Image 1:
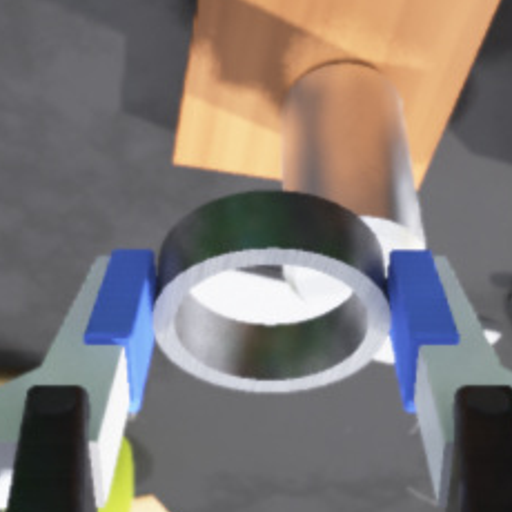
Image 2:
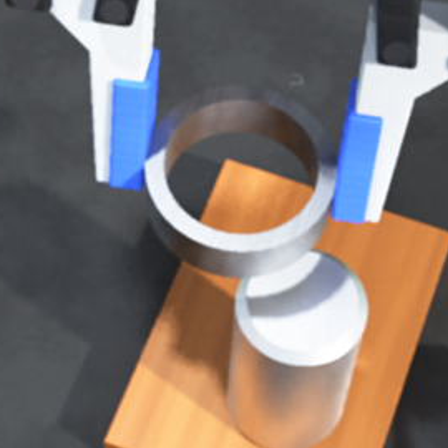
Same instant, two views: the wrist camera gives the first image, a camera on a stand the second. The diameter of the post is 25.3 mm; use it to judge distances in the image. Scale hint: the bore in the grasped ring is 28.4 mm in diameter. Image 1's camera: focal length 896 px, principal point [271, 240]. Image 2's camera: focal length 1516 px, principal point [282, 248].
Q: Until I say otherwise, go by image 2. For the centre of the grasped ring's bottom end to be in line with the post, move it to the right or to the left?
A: Right
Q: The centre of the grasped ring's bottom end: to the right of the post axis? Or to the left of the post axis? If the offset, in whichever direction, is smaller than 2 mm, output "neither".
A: Left
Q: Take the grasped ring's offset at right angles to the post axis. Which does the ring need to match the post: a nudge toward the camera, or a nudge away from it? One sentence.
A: It needs a nudge toward the camera.
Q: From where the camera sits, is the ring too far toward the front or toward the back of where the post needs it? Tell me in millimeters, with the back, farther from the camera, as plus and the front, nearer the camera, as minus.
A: +14.6 mm
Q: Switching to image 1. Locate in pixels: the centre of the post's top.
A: [355, 276]
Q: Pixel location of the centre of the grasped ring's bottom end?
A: [271, 268]
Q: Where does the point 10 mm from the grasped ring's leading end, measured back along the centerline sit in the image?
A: [271, 320]
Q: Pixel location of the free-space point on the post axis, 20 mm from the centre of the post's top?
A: [364, 370]
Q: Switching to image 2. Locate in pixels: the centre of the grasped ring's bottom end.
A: [238, 196]
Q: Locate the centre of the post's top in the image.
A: [302, 300]
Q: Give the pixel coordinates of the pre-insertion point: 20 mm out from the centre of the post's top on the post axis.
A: [311, 249]
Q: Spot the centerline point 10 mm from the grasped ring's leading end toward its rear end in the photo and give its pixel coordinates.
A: [241, 169]
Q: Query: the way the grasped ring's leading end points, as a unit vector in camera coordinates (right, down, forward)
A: [-0.07, 0.46, 0.89]
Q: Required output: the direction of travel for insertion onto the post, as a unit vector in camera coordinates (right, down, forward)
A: [-0.07, 0.49, 0.87]
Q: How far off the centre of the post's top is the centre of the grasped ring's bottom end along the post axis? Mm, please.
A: 10.9 mm
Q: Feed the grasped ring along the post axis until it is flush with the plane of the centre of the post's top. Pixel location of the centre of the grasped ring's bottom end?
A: [236, 224]
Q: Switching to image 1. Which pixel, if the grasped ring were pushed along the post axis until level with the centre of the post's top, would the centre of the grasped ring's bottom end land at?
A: [271, 218]
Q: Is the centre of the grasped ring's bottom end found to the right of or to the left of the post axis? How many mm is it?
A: Left, 13.8 mm
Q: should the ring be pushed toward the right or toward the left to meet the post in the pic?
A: toward the right
